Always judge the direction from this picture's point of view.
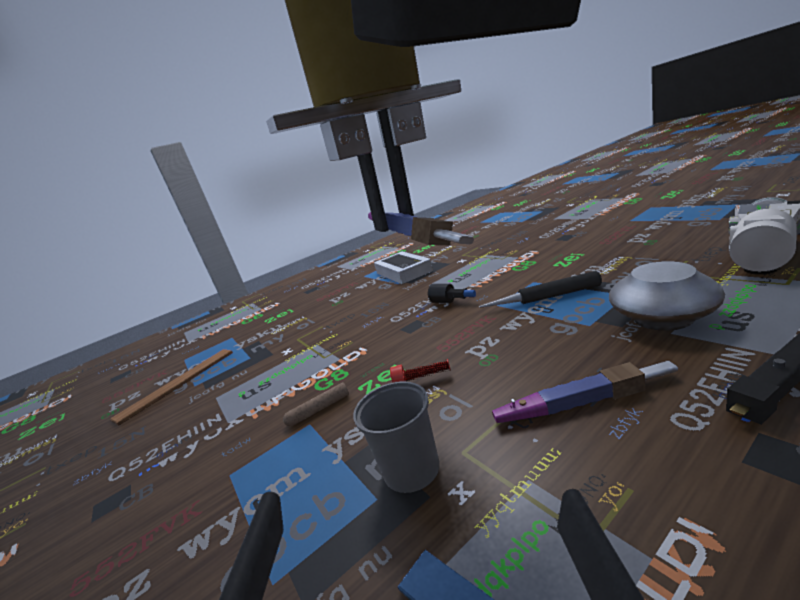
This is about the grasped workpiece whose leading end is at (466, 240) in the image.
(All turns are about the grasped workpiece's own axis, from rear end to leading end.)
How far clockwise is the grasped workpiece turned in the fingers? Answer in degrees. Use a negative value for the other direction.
19

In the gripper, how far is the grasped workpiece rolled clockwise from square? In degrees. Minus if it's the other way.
19
